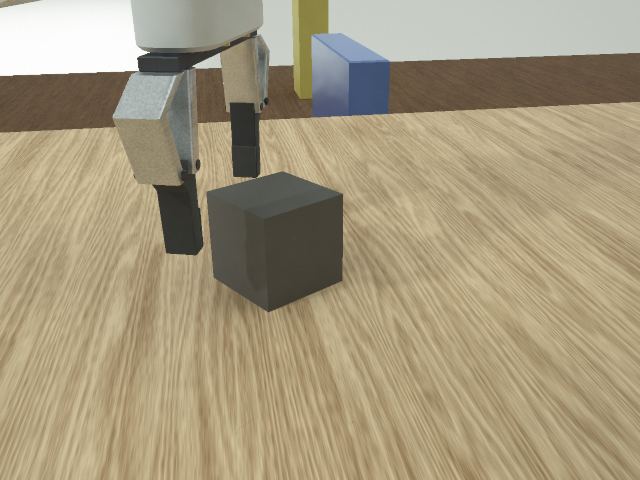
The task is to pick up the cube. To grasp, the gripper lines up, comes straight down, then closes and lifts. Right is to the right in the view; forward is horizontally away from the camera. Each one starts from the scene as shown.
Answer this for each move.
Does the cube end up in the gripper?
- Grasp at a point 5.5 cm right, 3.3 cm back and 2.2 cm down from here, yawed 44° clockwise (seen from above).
No
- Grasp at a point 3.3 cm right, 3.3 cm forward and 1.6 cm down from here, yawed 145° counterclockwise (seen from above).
No
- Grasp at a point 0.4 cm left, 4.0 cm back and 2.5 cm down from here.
No
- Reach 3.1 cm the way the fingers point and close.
No
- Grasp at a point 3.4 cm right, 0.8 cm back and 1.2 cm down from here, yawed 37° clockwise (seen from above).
Yes
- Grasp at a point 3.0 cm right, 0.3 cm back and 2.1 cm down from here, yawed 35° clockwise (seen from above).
Yes
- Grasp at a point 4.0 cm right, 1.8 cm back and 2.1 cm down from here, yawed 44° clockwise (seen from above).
Yes
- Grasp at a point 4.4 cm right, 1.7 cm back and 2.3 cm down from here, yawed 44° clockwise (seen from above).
Yes
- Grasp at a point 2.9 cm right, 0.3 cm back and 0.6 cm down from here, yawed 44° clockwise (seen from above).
Yes
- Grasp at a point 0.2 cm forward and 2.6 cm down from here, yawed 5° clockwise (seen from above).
No
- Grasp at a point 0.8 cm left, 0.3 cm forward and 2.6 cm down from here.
No
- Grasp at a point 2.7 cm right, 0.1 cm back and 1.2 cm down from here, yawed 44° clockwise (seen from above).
Yes
